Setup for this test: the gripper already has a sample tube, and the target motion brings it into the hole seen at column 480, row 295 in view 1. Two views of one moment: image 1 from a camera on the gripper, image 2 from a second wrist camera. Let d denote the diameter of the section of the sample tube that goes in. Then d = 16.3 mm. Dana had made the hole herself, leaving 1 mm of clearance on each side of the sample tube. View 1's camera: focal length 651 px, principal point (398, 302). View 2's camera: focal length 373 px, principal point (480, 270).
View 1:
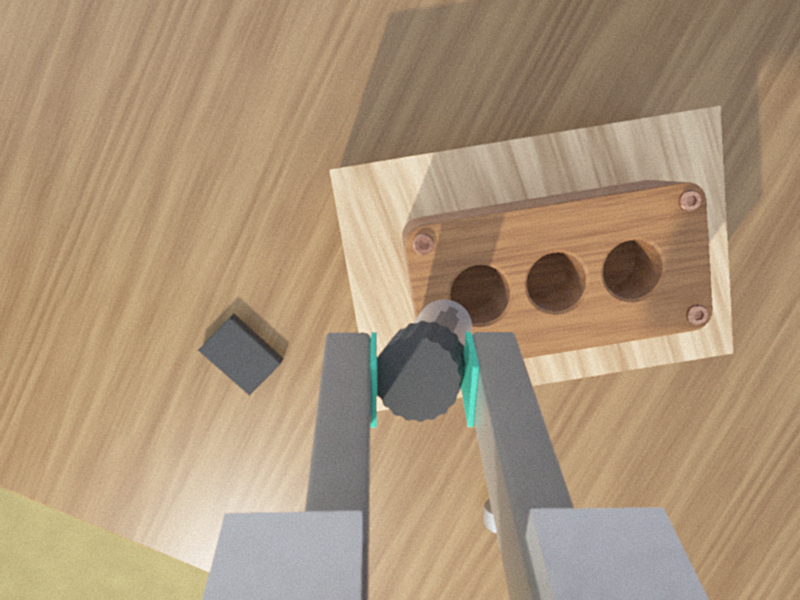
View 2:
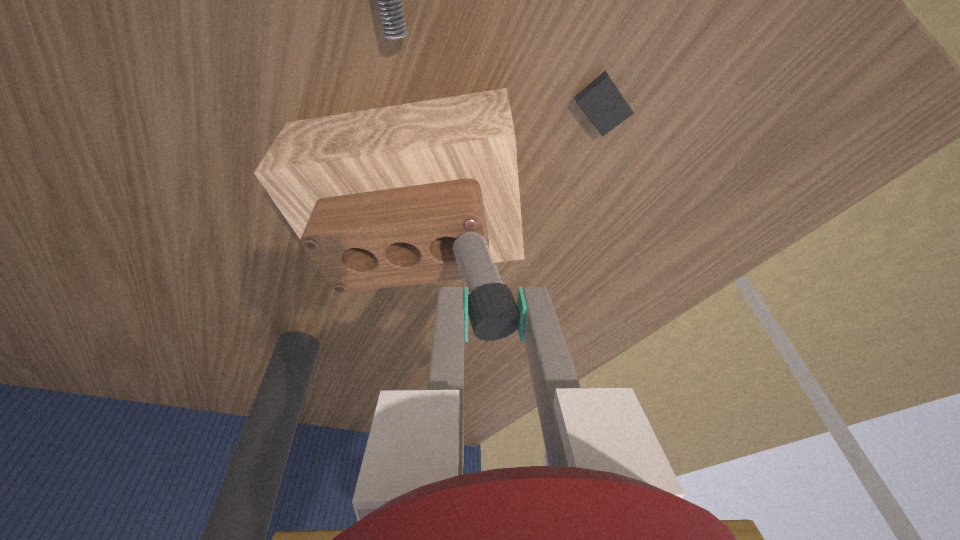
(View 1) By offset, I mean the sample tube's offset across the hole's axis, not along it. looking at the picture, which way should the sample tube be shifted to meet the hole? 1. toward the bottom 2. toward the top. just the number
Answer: 2
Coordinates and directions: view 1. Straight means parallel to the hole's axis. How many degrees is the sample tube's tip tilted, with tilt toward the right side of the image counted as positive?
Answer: 13°
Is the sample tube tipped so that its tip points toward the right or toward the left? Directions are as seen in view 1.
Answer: Its tip points toward the right.
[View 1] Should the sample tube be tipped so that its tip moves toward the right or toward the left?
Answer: Its tip should move toward the left.
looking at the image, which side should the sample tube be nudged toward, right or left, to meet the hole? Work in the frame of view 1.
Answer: right
